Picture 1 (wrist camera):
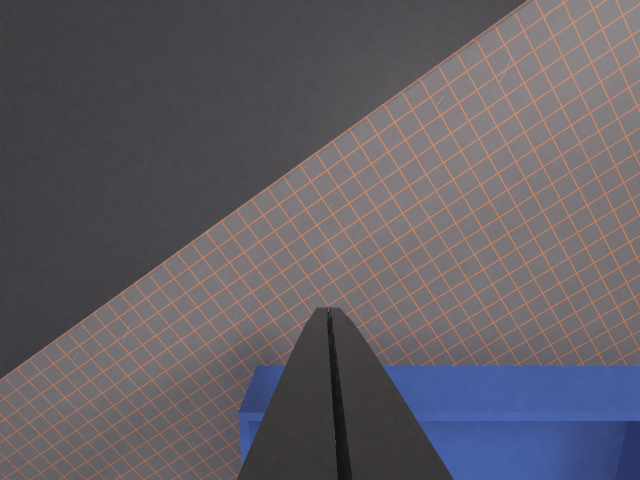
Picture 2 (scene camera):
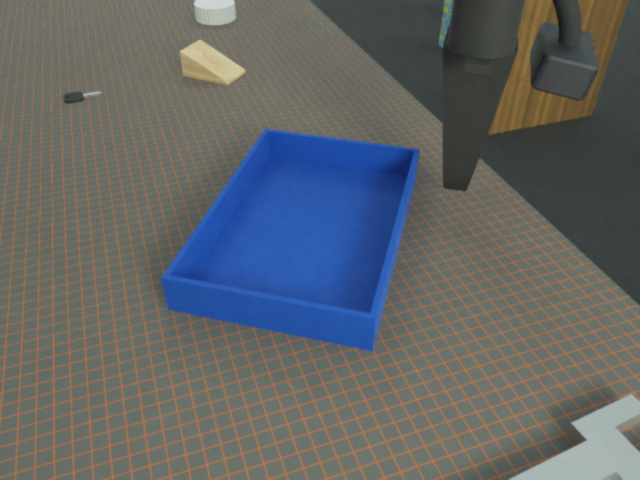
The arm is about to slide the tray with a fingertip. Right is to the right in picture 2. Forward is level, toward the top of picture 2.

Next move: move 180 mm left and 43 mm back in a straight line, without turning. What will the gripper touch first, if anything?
The tray
